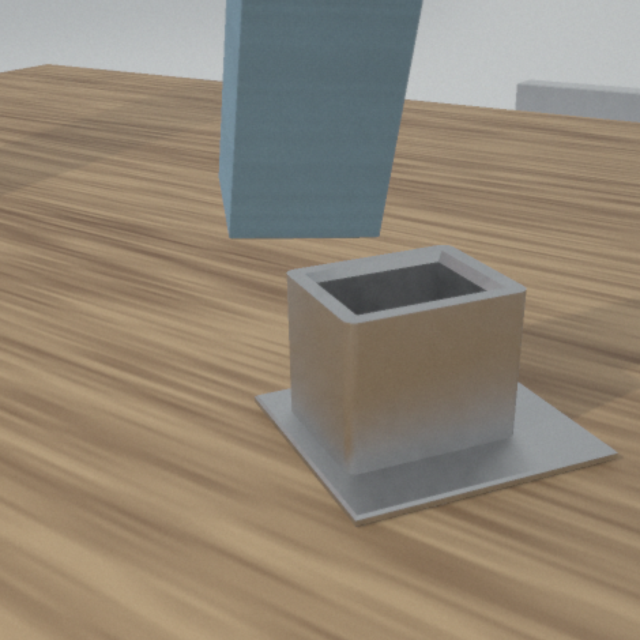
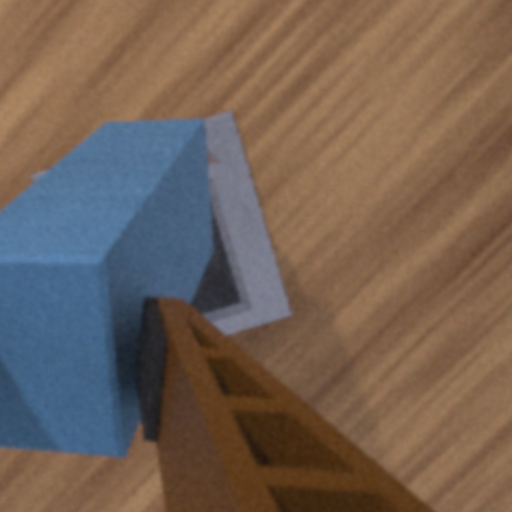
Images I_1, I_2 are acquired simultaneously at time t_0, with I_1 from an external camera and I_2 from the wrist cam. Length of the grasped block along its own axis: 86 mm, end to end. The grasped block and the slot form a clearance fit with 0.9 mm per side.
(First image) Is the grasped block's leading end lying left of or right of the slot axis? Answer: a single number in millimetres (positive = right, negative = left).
-23

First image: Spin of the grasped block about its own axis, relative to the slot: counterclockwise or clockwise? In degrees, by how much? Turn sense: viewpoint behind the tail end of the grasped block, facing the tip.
13° clockwise

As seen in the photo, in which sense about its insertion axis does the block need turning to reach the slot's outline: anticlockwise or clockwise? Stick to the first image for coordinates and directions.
anticlockwise

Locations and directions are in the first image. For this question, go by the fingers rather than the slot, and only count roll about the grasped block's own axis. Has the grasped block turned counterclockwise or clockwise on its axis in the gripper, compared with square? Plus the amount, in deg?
11° counterclockwise

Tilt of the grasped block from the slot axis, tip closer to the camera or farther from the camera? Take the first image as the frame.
Farther

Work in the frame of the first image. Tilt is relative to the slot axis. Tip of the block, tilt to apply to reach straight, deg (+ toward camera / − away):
16°

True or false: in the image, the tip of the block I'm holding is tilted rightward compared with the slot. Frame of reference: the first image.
False

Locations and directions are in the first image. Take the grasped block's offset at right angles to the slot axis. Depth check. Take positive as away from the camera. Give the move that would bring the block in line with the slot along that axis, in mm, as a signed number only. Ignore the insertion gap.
+10

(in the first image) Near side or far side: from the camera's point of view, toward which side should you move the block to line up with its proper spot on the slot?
Far side
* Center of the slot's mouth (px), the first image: (402, 280)
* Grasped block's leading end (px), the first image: (296, 209)
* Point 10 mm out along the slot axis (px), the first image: (403, 237)
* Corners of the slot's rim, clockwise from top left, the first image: (315, 274), (438, 253), (493, 286), (361, 310)
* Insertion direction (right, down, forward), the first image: [0.04, 0.88, 0.48]
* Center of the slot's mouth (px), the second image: (179, 261)
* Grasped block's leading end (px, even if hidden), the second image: (160, 184)
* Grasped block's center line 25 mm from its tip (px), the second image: (135, 219)
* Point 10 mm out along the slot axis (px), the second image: (184, 273)
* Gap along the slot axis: 20 mm
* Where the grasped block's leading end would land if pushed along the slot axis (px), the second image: (153, 169)
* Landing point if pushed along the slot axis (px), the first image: (298, 297)

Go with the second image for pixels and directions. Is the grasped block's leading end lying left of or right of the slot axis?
Left
